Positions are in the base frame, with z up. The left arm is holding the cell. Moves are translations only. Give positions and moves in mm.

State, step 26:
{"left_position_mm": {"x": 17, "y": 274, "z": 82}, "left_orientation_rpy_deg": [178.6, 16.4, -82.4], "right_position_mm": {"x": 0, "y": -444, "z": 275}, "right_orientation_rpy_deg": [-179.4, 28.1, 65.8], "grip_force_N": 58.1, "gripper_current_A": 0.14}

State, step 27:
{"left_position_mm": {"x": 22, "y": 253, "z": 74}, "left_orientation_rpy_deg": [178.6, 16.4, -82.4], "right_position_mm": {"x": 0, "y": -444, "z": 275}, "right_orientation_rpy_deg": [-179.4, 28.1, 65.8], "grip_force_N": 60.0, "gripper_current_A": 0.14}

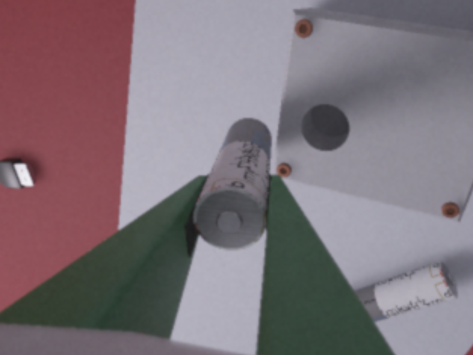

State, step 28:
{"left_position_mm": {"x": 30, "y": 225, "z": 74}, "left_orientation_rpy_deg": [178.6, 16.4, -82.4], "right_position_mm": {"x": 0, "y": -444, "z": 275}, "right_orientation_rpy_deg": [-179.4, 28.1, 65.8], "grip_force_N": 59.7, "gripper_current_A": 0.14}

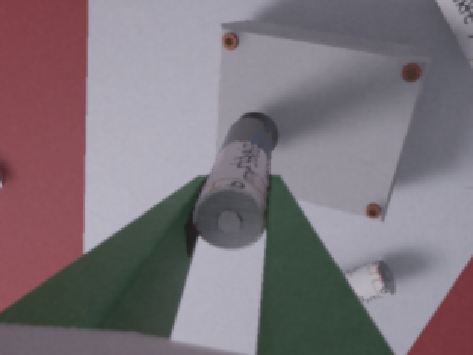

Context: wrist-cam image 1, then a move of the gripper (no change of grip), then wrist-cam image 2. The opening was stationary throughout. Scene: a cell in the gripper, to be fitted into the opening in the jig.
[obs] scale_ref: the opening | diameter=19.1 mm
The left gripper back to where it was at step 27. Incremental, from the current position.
{"x": -8, "y": 28, "z": 0}
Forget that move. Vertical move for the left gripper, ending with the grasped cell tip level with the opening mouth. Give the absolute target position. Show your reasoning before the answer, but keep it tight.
Now at {"x": 30, "y": 225, "z": 74}
Move by {"x": 0, "y": 0, "z": -6}
x: 30 + 0 = 30
y: 225 + 0 = 225
z: 74 - 6 = 68
Final answer: {"x": 30, "y": 225, "z": 68}
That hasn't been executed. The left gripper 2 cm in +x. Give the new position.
{"x": 50, "y": 225, "z": 74}
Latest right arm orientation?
[-179.4, 28.1, 65.8]
